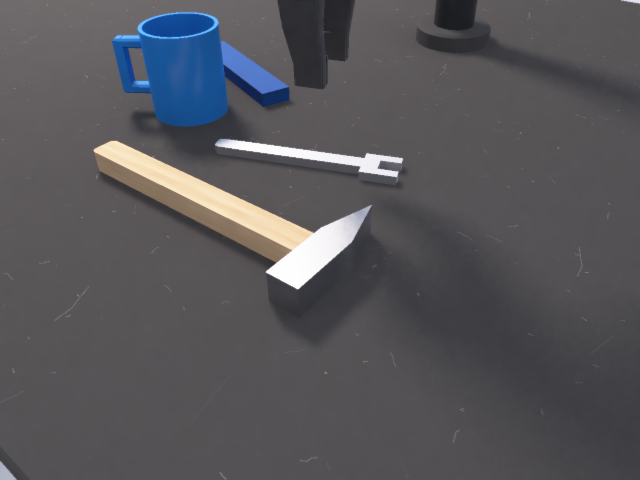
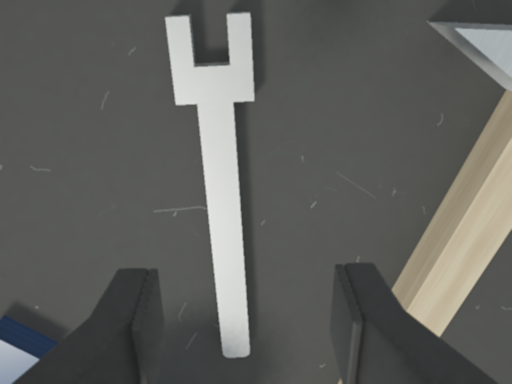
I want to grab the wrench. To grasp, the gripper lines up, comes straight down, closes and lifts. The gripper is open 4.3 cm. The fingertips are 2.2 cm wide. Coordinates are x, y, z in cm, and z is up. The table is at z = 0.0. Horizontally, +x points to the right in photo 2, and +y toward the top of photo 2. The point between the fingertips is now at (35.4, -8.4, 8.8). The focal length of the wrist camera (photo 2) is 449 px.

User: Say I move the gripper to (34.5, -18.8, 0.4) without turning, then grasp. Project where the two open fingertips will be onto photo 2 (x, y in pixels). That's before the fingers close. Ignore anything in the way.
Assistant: (186, 357) and (269, 354)

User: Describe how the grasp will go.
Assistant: It's held firmly, and lifts cleanly.
